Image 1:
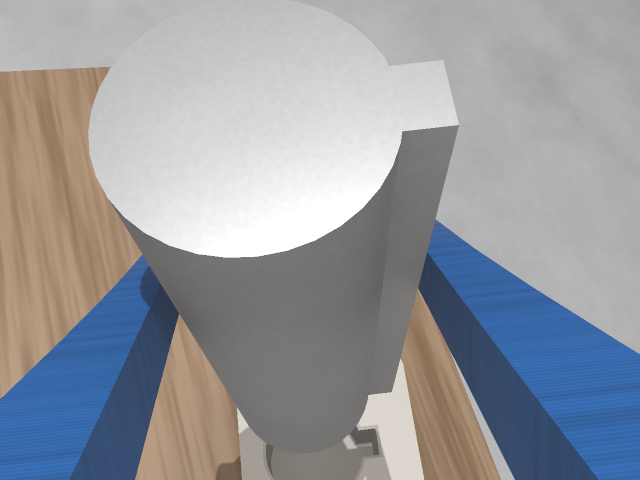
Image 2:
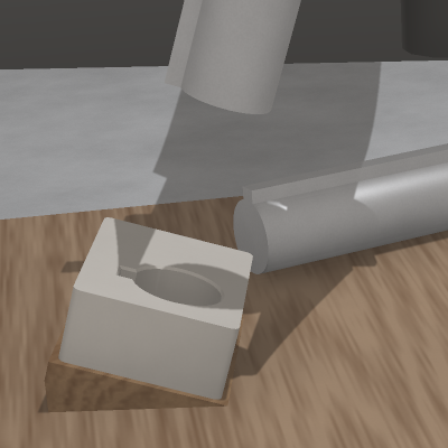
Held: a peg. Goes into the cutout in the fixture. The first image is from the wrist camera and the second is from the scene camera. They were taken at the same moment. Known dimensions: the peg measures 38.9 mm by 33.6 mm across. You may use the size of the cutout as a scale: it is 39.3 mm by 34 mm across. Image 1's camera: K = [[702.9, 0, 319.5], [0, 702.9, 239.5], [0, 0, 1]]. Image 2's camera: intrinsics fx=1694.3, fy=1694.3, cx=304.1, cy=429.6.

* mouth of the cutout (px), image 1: [314, 449]
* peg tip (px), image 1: [303, 385]

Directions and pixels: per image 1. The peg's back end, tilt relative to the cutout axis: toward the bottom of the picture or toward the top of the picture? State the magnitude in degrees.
down, 1°

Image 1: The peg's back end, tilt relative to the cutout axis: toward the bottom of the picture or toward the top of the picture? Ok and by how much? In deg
down, 1°
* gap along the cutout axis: 74.9 mm
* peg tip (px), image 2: [225, 97]
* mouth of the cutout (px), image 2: [178, 285]
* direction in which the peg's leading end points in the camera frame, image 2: [-0.27, 0.88, 0.40]
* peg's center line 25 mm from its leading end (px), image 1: [297, 357]
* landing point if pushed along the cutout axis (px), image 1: [310, 442]

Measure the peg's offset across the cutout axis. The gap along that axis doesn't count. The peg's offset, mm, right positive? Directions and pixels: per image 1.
-1.3 mm
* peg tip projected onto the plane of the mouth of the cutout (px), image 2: [180, 288]
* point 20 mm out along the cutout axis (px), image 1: [312, 437]

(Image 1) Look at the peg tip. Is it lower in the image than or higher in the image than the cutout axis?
higher

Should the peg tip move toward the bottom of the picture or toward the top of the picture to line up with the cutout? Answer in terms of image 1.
down
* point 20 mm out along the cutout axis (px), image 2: [189, 236]

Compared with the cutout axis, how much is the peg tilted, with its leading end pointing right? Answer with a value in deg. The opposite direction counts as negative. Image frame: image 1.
1

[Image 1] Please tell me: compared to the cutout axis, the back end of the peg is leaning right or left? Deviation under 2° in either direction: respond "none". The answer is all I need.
none
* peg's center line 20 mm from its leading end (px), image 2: [239, 43]

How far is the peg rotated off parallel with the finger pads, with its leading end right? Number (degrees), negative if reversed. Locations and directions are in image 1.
1
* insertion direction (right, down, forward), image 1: [0.01, 0.45, 0.89]
